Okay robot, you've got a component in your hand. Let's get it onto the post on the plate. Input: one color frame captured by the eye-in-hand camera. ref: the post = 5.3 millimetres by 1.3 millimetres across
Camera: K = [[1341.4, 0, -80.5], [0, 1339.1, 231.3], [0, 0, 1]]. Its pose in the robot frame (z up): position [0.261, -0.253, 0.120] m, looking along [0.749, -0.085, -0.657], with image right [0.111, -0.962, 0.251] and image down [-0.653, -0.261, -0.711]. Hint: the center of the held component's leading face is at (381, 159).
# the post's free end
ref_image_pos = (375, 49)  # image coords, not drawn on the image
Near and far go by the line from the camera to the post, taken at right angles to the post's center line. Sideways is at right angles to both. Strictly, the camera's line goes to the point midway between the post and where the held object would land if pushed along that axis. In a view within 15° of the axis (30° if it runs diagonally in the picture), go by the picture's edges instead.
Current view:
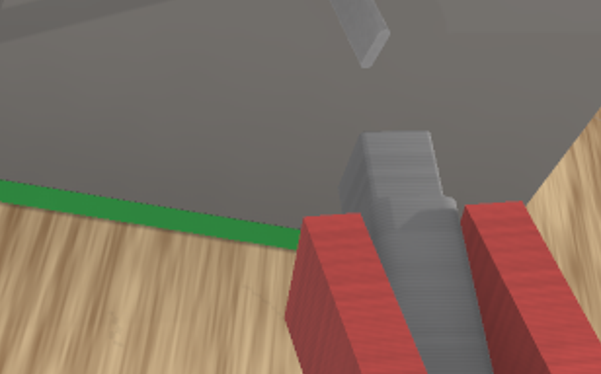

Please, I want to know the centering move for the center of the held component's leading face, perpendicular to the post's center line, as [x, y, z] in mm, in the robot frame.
[0.1, -0.6, 5.2]
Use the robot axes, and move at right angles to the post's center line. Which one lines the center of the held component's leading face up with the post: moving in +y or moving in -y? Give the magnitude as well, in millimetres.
-y, 1 mm
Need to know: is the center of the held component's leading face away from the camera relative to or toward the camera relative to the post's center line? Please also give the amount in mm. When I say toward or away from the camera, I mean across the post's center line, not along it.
Away, 3 mm
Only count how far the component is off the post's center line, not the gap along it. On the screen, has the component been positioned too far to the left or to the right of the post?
It has been positioned too far to the left.
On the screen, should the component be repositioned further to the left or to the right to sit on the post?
It should be repositioned further to the right.
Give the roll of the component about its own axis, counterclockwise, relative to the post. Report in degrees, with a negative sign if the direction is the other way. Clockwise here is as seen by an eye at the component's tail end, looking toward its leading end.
17.8
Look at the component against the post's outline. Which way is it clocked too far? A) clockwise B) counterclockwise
B
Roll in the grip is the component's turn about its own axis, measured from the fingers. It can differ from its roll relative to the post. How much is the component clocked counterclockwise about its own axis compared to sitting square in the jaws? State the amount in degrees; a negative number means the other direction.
0.6
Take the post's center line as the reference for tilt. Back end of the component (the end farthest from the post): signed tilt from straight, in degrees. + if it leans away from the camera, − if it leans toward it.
12.4°
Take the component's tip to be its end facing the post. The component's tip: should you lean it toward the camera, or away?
away
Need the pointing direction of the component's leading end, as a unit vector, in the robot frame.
[0.94, 0.17, 0.29]
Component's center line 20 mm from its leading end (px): (414, 331)
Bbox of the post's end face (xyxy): [358, 28, 392, 69]
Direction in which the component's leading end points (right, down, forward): [0.01, -0.86, 0.50]
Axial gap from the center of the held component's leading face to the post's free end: 13 mm
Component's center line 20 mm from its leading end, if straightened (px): (444, 296)
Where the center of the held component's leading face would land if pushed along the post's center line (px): (348, 85)
